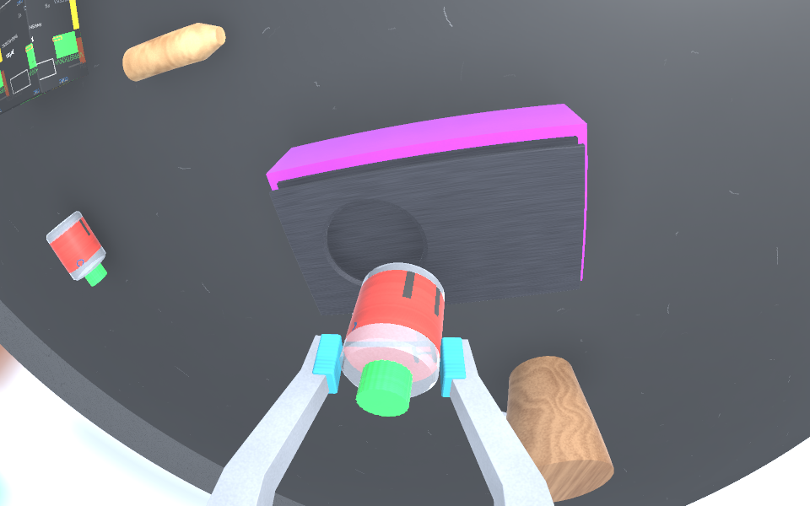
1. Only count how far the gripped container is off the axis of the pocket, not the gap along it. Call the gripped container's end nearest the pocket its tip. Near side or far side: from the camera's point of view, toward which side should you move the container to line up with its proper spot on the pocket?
Near side

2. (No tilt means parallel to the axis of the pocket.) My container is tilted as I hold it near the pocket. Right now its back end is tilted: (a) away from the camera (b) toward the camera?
a

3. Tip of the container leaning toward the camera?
Yes

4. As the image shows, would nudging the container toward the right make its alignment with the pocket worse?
Yes

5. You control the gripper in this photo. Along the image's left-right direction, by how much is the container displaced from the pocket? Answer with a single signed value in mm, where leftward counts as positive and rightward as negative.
-17 mm

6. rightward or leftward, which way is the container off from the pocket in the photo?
rightward
